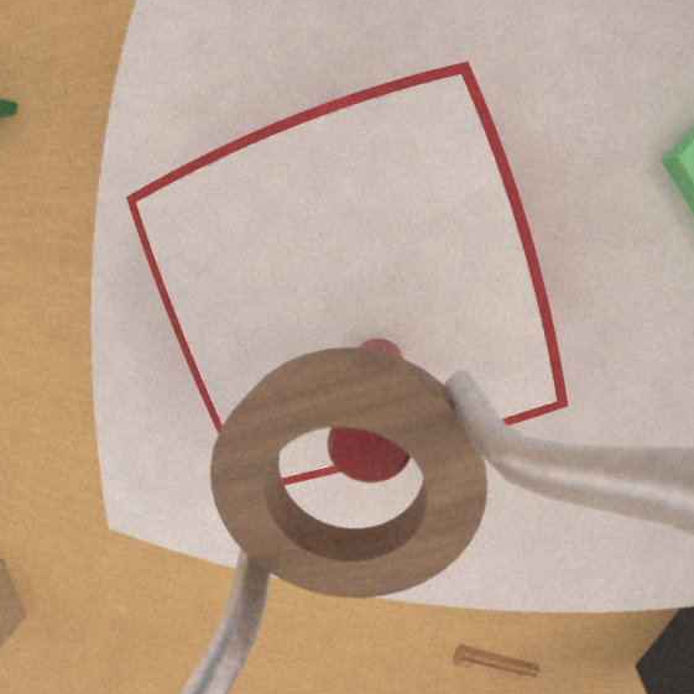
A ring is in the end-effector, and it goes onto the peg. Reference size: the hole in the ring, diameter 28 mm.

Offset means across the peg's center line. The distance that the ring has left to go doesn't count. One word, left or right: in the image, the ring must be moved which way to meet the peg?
right
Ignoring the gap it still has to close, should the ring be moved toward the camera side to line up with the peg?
Yes
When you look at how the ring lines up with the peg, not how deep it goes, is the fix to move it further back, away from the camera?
No
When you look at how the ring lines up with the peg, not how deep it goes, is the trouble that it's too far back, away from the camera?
Yes
